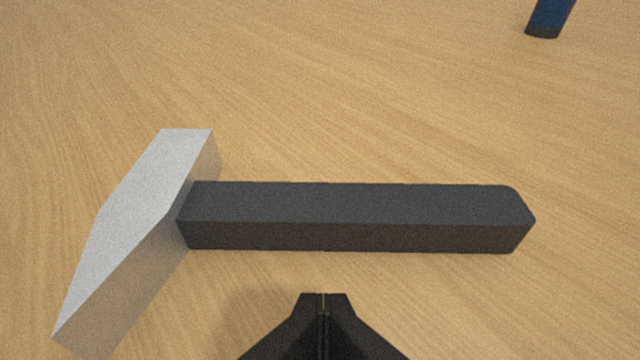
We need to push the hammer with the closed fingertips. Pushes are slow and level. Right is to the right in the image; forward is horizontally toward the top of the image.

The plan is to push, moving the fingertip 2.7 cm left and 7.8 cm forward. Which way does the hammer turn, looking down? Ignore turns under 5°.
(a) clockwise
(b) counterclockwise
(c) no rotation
b

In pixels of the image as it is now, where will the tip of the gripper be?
(275, 185)

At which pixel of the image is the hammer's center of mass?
(179, 204)

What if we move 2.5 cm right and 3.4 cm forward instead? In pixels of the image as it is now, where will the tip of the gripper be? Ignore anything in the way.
(375, 249)

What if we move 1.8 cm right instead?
(369, 322)

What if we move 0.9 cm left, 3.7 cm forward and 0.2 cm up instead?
(304, 241)
